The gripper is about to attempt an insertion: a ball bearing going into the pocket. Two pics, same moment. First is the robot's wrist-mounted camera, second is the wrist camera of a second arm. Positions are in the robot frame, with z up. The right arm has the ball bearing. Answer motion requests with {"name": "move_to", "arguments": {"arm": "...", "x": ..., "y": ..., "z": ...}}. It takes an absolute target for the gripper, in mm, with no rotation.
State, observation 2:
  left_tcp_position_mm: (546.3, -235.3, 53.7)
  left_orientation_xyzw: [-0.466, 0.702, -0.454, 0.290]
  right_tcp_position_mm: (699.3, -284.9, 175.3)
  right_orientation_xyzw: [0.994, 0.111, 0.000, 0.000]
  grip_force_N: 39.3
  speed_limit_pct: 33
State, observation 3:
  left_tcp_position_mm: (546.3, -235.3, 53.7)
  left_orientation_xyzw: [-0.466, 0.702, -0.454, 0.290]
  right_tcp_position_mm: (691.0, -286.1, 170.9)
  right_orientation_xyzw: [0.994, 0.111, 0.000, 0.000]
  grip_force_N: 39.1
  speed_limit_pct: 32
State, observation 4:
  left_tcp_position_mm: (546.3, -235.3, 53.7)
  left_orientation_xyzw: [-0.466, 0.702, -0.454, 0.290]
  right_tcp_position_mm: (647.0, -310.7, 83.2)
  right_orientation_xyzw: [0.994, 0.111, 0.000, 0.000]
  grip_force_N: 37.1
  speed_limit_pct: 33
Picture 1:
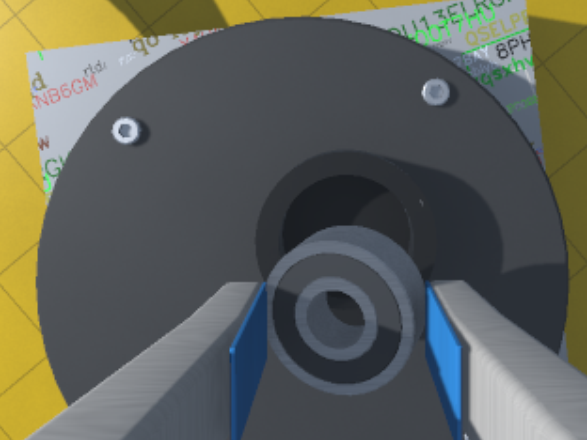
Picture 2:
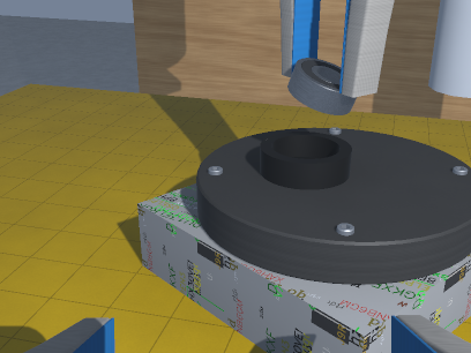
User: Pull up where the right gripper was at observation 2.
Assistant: (699.3, -284.9, 175.3)
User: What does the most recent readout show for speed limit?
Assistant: 33%
